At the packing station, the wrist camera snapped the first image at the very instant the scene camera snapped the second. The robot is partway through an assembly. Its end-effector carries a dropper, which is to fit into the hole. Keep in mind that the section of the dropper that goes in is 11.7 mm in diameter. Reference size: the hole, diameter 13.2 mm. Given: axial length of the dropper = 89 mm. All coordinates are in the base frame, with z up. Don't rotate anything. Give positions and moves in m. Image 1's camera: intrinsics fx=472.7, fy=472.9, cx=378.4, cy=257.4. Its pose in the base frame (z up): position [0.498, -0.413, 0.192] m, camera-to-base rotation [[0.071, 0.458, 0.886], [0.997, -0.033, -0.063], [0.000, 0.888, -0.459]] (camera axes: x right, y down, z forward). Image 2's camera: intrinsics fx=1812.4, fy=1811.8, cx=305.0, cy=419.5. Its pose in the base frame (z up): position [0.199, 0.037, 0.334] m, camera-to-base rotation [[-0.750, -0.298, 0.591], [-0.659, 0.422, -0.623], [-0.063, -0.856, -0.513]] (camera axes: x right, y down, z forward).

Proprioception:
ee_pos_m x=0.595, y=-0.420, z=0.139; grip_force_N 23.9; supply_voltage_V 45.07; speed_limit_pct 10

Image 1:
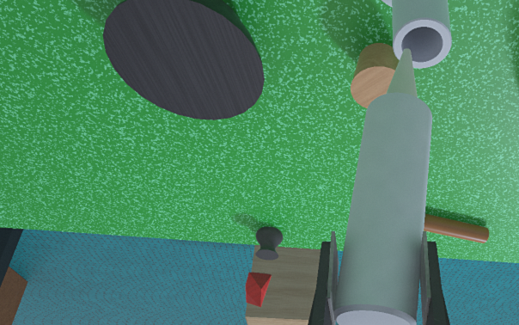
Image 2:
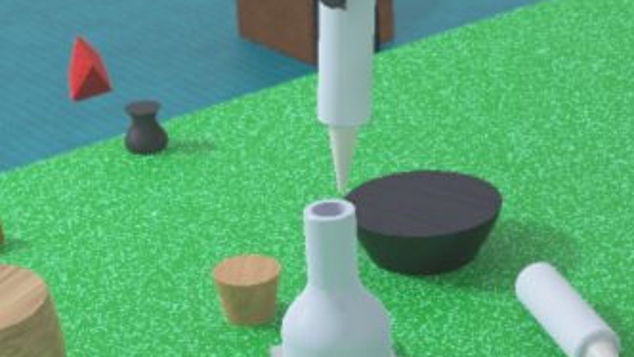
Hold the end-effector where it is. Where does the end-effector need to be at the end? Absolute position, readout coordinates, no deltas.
x=0.595, y=-0.420, z=0.139

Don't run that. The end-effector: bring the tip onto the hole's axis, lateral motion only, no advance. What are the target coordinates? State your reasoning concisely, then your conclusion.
Now at x=0.595, y=-0.420, z=0.139
Move by x=0.002, y=0.005, z=0.000
x: 0.595 + 0.002 = 0.597
y: -0.420 + 0.005 = -0.415
z: 0.139 + 0.000 = 0.139
Final answer: x=0.597, y=-0.415, z=0.139
